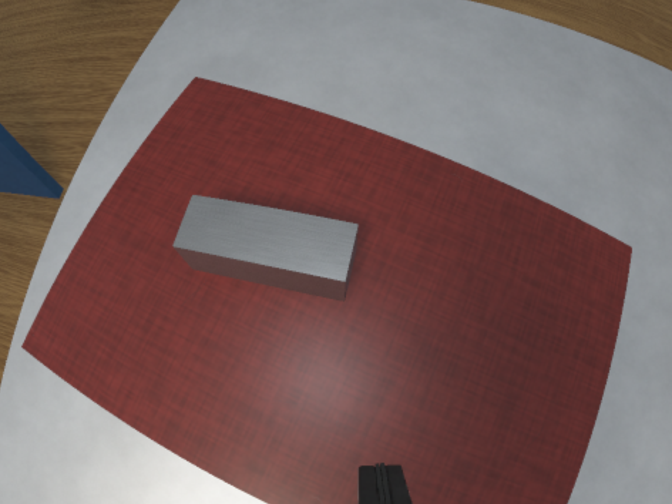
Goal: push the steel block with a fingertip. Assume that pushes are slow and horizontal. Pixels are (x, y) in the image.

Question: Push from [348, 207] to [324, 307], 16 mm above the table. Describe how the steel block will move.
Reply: It slides, and turns clockwise by about 50° (seen from above).

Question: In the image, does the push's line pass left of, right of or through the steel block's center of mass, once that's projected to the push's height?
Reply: Right of it

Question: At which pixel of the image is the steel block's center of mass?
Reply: [268, 247]

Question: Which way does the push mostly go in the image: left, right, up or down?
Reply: down
